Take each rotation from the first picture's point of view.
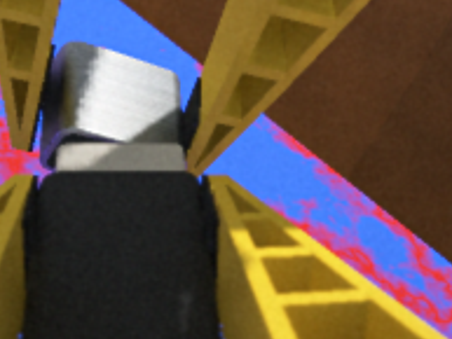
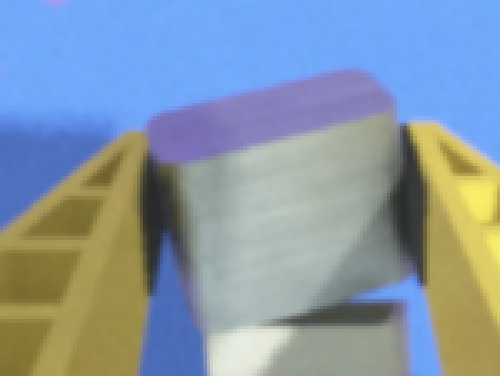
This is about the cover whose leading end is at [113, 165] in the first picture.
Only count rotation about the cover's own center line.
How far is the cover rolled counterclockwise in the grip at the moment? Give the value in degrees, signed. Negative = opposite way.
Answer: -15

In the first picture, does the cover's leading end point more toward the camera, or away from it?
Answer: Toward

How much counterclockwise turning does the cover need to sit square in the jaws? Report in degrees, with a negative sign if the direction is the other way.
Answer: 15
